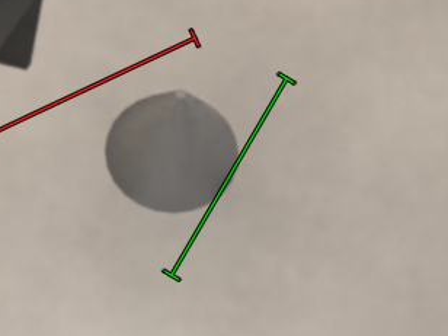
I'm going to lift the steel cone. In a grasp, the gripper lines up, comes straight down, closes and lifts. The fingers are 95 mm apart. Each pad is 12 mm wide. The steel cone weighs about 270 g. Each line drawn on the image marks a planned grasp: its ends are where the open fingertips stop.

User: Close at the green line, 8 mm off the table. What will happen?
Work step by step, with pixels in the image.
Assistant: Open fingertips: [171, 275] and [286, 78]
Way in: clear.
The fingers overlap it by 5 mm from their tips.
They meet a corner or a slope.
That's too steep for friction to hold.
Answer: It slips out as the fingers close.
